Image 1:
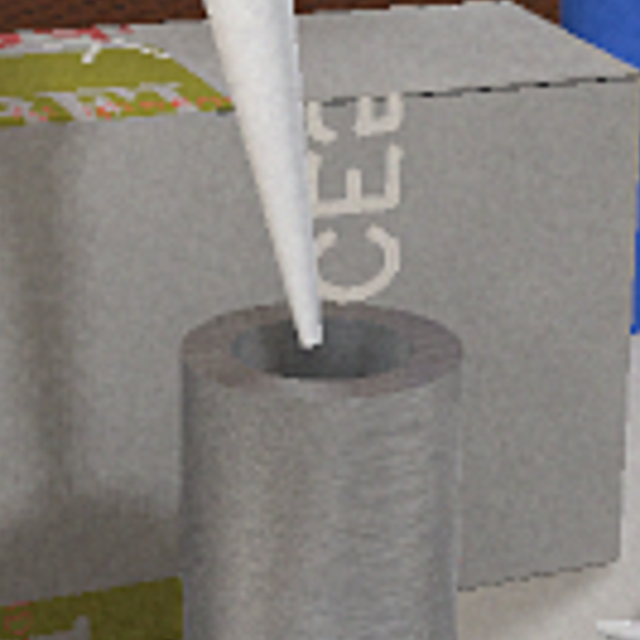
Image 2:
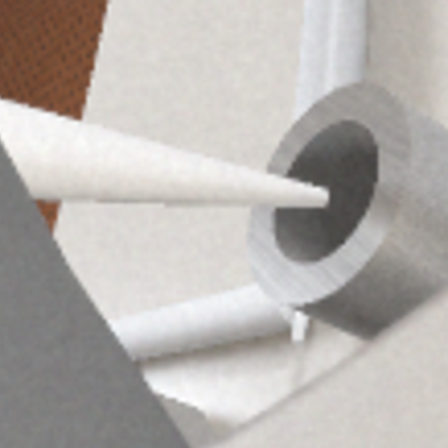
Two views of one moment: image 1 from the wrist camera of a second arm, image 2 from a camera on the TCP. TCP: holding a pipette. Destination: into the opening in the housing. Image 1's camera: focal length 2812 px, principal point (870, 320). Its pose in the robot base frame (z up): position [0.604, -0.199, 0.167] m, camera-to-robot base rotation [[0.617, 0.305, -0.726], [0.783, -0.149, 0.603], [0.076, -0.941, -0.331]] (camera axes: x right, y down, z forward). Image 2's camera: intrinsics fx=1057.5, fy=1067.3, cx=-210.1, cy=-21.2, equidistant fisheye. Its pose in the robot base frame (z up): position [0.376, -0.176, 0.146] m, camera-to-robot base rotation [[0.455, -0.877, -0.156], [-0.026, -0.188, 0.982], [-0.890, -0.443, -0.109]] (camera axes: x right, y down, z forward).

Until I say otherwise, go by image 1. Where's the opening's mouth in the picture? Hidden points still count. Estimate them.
(323, 348)
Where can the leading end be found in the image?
(312, 343)
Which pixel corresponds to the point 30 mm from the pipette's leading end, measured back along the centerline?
(257, 46)
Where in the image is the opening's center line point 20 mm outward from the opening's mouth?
(325, 156)
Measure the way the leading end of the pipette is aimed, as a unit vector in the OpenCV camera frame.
[0.14, 0.97, 0.19]
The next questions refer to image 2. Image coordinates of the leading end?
(322, 197)
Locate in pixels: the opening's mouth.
(324, 191)
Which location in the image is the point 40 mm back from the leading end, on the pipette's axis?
(21, 152)
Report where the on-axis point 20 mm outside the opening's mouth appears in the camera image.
(200, 125)
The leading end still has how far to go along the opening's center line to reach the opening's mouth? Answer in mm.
0 mm
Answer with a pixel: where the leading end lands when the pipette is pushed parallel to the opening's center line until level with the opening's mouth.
(325, 199)
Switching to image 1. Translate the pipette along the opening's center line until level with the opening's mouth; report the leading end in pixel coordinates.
(312, 347)
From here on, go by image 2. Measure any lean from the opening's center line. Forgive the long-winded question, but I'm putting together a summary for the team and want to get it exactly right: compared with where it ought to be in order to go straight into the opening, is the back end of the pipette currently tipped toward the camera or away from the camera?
Toward
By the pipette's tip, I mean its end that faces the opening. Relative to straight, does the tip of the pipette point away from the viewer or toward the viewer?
away
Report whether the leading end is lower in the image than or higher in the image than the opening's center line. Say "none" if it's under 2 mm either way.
none
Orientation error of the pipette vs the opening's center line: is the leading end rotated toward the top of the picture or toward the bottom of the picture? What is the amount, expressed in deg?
up, 15°
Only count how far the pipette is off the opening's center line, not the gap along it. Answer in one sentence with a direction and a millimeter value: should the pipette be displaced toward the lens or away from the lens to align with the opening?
It should be displaced 1 mm away from the lens.
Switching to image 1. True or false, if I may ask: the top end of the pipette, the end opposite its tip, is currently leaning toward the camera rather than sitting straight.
False
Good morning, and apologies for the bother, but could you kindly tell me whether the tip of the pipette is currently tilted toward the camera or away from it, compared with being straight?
Toward
